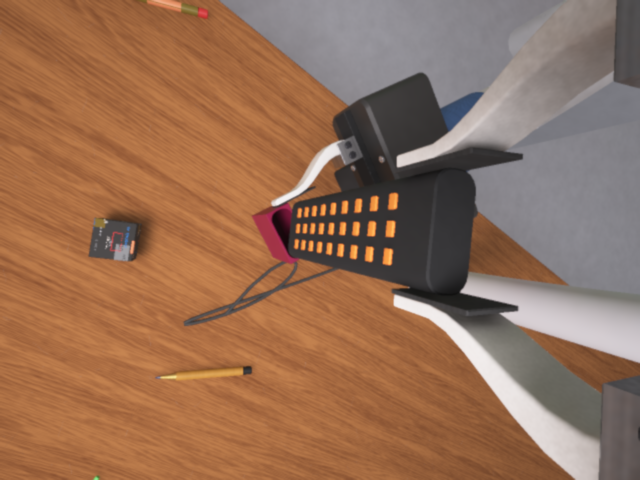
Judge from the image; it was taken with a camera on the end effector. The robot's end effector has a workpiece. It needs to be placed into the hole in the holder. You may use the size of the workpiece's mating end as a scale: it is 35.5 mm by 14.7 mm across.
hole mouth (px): [289, 233]
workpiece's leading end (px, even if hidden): [301, 229]
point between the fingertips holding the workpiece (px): [414, 231]
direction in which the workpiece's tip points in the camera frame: [-0.37, -0.03, 0.93]
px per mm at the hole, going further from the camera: 1.4
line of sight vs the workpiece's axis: 18°
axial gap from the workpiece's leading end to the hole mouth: 27.5 mm
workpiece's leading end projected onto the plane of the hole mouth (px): [288, 229]
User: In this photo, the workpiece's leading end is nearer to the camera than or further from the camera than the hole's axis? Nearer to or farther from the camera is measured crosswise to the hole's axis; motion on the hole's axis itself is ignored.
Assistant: nearer
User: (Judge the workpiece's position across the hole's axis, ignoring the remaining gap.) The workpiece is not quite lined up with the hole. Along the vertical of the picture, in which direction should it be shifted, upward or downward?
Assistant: Downward
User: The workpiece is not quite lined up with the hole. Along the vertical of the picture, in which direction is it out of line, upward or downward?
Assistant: Upward
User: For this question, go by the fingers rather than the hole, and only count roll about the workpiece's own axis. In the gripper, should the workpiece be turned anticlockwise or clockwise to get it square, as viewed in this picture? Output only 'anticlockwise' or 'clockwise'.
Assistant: anticlockwise
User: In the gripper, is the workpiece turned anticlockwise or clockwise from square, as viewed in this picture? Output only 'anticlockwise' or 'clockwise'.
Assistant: clockwise
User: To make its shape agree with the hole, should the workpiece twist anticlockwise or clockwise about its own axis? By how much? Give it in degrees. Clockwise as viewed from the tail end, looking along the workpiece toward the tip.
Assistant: 34° anticlockwise
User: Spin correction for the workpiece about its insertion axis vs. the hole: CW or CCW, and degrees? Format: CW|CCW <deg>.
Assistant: CCW 34
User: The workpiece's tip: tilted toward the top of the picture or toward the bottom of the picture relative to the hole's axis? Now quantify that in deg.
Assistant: 1° down
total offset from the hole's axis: 3.3 mm
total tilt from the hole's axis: 1°
